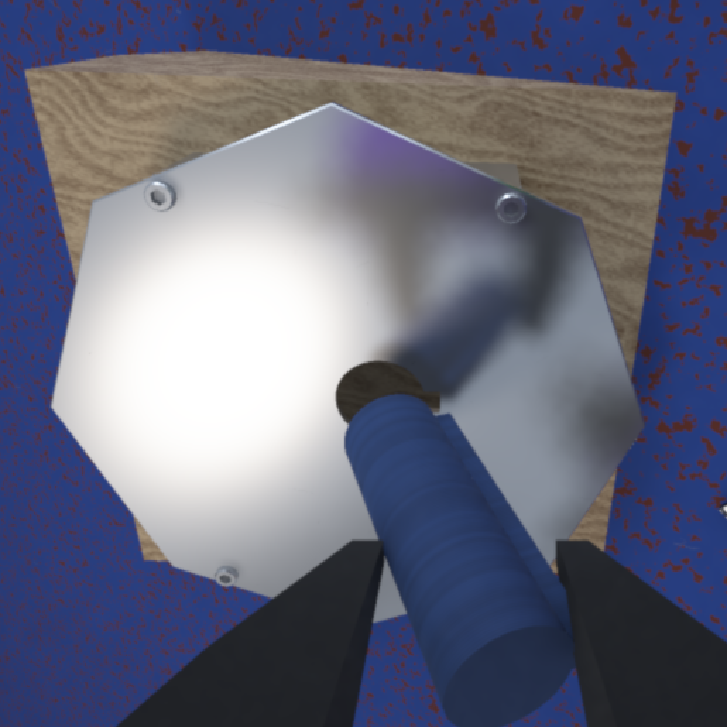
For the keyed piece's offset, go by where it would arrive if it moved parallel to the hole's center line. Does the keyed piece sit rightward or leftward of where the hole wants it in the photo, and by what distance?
Rightward, 4 mm
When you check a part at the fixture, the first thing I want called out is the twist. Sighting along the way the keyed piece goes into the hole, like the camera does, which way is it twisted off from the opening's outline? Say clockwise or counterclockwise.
counterclockwise
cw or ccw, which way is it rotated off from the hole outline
ccw
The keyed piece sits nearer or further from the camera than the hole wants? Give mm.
Further, 1 mm.
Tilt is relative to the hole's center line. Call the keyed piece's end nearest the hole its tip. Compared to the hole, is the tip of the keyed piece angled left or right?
Left.
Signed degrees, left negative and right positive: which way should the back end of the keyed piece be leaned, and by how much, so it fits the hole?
-22°
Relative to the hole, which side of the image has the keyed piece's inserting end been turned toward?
Left
